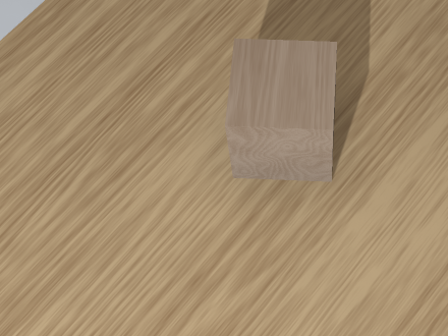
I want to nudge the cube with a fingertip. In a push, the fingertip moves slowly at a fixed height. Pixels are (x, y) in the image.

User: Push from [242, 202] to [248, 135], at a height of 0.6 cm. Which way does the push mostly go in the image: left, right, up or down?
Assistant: up

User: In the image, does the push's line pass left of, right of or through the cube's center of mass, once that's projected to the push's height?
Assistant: Left of it

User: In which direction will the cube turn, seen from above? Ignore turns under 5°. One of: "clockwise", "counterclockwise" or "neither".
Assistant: clockwise
